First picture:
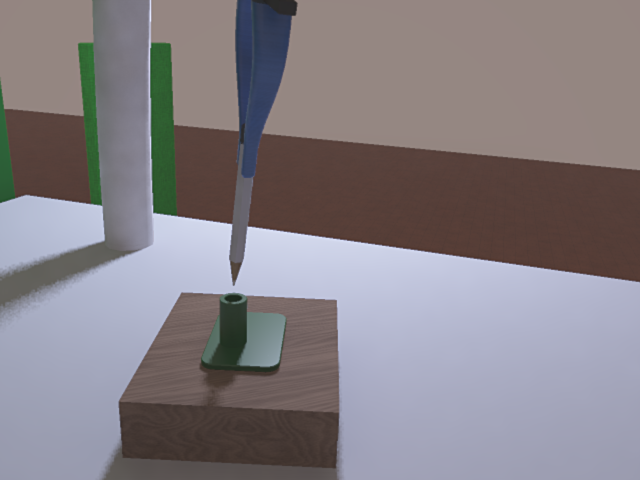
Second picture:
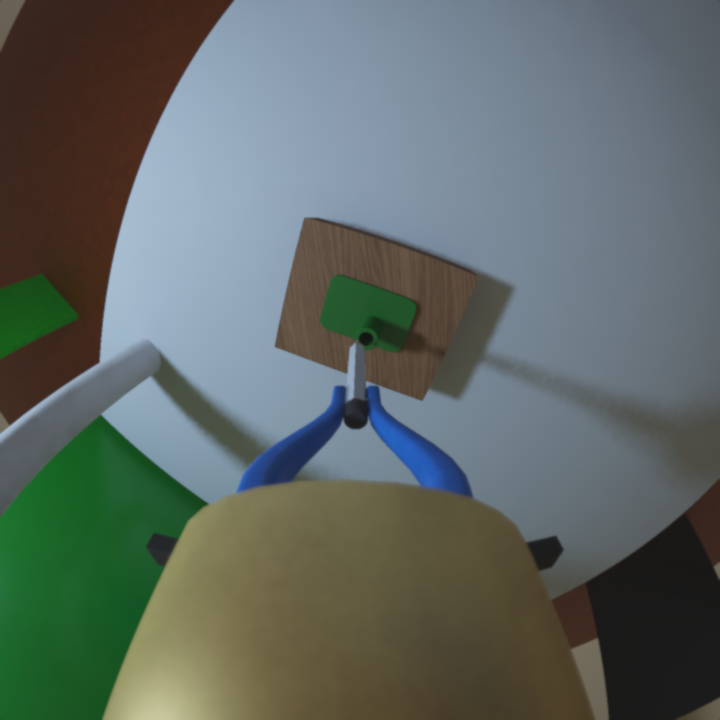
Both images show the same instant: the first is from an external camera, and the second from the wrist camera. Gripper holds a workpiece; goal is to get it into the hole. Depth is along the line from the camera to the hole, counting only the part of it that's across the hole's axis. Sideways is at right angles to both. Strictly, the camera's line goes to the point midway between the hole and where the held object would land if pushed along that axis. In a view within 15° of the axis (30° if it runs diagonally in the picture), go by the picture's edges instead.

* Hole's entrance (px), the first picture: [233, 298]
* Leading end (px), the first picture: [233, 285]
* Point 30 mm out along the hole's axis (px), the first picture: [233, 254]
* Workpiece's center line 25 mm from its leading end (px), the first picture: [237, 252]
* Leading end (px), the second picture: [357, 340]
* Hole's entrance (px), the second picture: [366, 339]
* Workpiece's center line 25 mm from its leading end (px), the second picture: [357, 352]
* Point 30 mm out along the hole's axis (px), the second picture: [358, 355]
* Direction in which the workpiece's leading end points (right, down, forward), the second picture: [0.00, -0.36, 0.93]
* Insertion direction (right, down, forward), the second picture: [0.18, -0.41, 0.89]
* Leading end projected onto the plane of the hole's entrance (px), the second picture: [359, 337]
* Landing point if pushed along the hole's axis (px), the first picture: [233, 294]

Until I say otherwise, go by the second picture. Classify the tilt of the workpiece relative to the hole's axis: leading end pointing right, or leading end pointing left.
Left

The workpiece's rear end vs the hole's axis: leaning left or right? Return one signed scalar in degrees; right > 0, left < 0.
8

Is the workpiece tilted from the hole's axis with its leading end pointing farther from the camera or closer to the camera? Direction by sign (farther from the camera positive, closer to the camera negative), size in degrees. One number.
8

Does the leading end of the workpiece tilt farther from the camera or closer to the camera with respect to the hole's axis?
Farther

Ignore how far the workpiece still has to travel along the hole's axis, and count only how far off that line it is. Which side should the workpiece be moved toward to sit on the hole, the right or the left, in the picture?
right

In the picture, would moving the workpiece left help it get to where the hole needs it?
No

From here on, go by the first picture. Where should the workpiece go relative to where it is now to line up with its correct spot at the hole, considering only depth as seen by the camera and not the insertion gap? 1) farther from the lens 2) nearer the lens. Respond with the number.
2

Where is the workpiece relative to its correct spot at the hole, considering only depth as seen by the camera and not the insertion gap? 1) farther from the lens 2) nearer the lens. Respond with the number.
1
